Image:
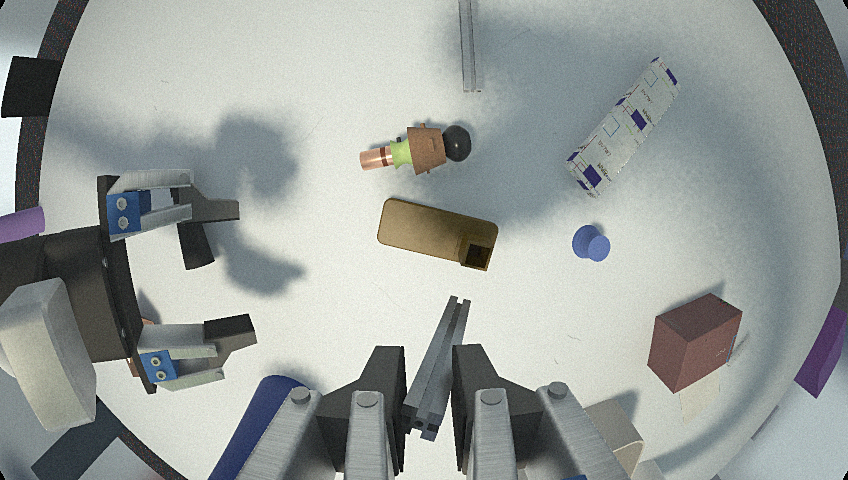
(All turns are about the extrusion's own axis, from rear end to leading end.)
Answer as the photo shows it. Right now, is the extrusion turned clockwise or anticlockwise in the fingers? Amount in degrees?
14 degrees clockwise
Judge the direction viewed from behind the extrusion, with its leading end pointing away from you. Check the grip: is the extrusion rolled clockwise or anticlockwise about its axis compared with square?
Clockwise
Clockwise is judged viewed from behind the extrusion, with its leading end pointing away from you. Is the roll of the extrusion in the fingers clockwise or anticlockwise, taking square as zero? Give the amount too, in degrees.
14 degrees clockwise
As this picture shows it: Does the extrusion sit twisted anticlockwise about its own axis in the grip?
No
